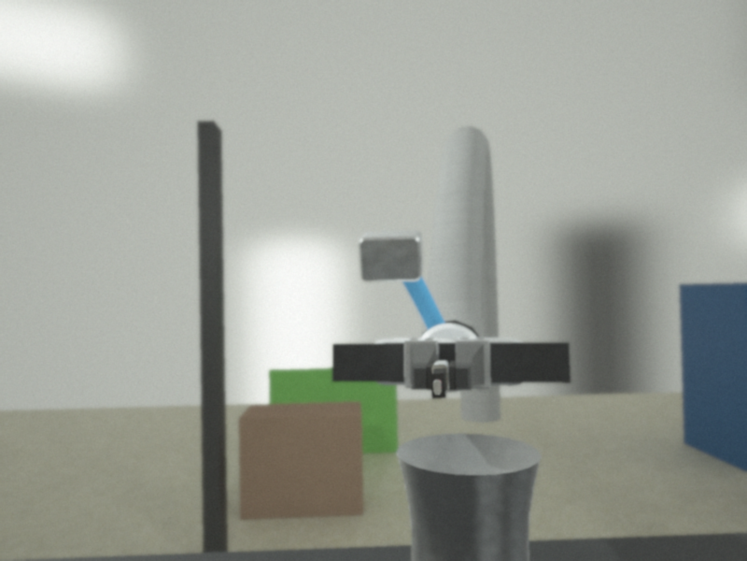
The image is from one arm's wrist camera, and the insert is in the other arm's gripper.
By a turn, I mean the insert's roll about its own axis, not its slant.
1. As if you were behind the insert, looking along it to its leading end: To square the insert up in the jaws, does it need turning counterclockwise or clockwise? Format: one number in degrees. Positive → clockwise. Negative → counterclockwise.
-4
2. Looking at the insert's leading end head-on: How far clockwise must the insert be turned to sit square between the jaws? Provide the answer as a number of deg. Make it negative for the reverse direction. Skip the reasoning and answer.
+4
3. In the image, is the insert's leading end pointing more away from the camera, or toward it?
Toward
